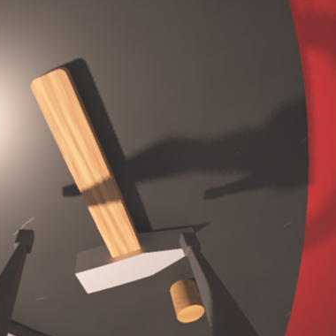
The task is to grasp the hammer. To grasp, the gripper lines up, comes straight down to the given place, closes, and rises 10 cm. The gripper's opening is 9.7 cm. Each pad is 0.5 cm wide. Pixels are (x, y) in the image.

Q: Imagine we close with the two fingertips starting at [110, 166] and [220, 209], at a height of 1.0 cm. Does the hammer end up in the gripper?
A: No
